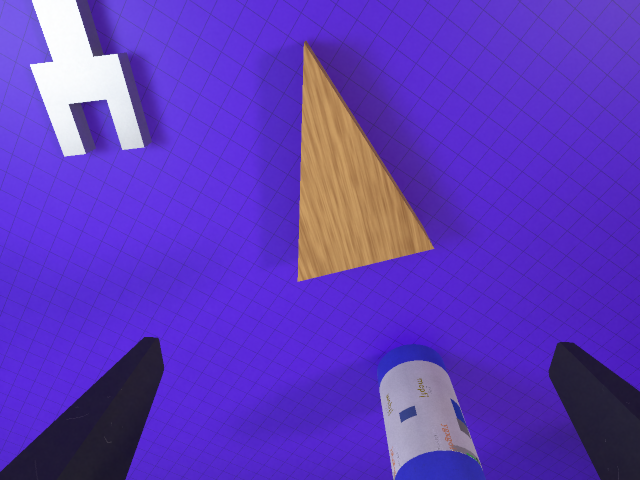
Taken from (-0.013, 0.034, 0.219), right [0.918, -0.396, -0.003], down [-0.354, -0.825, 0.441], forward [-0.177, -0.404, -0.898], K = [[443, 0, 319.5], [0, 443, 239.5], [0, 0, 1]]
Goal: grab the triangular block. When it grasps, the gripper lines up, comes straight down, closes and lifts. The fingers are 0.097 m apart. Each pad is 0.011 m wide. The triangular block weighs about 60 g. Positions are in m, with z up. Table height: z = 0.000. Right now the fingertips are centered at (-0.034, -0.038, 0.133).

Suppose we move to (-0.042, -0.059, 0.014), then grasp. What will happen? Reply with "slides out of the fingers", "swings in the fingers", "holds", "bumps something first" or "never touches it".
holds

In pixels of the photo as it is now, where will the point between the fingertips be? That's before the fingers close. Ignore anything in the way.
(340, 232)

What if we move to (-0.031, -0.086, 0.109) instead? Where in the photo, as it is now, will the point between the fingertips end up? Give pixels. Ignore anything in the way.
(410, 407)

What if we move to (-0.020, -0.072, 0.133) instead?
(448, 428)

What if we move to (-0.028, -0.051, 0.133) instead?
(395, 386)

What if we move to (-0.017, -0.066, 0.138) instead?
(458, 425)

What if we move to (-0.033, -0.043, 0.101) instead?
(356, 296)

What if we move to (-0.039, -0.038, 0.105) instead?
(334, 297)

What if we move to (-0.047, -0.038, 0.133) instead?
(309, 371)

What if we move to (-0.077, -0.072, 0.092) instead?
(276, 381)
